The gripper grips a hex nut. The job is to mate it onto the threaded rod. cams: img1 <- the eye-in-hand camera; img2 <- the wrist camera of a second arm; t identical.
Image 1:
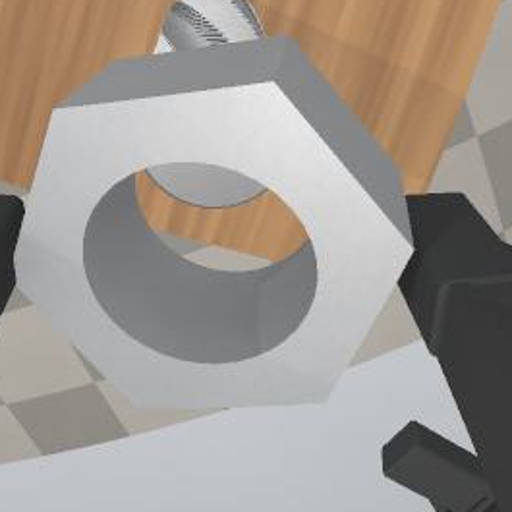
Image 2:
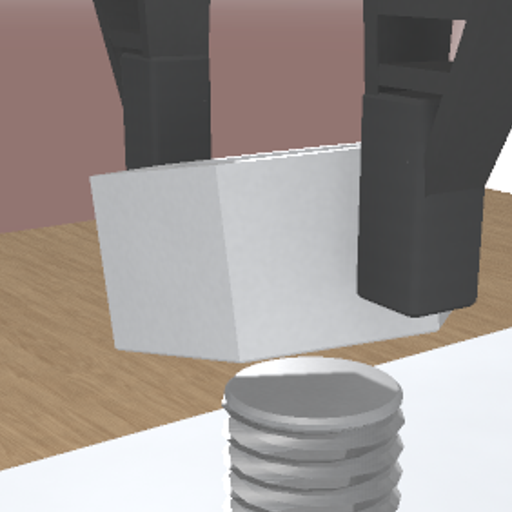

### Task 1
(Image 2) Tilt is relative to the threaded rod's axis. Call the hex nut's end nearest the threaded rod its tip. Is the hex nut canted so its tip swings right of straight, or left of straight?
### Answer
Right

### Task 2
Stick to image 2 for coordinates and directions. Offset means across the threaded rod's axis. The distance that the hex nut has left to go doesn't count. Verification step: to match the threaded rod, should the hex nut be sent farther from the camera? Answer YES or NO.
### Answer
YES

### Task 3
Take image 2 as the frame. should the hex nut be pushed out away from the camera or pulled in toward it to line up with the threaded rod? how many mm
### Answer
pushed out away from the camera, 3 mm

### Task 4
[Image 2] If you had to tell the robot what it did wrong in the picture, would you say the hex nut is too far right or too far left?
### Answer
I'd say it's too far left.

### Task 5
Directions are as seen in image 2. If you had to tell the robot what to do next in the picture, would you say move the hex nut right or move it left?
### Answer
I'd say move it right.

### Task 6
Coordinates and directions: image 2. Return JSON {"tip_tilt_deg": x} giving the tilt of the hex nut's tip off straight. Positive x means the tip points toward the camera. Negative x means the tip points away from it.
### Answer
{"tip_tilt_deg": 8}

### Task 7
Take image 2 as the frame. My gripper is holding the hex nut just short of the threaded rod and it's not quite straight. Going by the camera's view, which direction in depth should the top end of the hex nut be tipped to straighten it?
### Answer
Toward the camera

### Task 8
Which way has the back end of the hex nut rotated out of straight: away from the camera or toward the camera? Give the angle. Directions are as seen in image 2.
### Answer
Away from the camera, 8°
